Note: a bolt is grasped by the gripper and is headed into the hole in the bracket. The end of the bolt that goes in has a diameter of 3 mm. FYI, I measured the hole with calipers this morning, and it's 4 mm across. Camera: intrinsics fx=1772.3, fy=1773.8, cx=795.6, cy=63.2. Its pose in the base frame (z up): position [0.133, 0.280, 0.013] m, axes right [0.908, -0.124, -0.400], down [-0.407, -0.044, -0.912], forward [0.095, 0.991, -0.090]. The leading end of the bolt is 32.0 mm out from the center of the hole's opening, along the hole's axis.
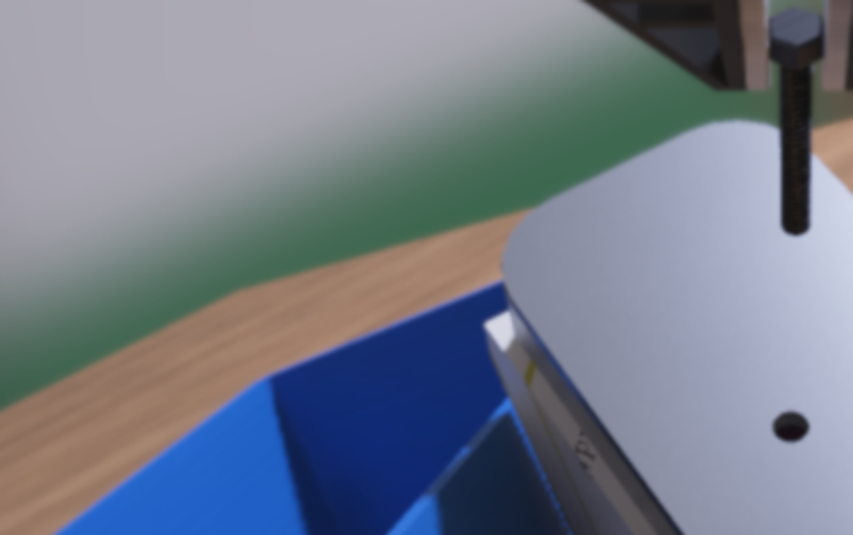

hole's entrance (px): x=790, y=426
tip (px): x=795, y=225
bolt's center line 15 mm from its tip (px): x=795, y=114
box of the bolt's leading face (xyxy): [780, 213, 811, 237]
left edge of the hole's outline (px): x=772, y=426
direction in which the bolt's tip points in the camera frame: [0.00, 0.71, 0.70]
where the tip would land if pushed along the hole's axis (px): x=795, y=421
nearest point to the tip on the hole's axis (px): x=790, y=231
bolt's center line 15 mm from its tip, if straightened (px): x=795, y=114
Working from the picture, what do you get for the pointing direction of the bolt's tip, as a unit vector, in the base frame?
[-0.22, 0.66, -0.71]
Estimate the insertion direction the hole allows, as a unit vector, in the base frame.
[-0.22, 0.66, -0.71]
